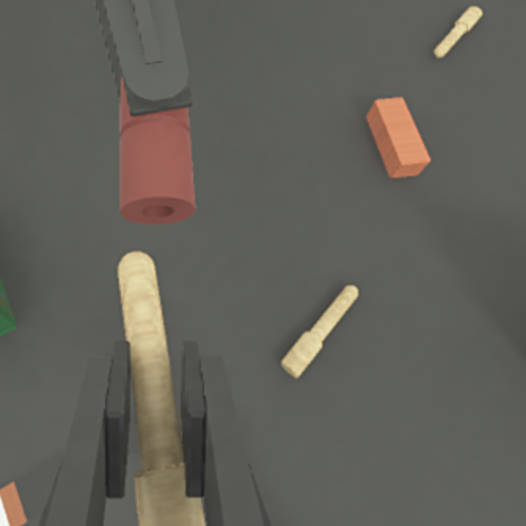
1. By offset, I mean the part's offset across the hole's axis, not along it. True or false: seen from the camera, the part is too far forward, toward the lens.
True

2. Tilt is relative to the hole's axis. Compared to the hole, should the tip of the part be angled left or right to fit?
Right.

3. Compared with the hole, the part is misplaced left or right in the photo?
Left

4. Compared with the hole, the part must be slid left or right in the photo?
Right

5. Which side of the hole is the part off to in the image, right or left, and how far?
Left, 4.3 mm
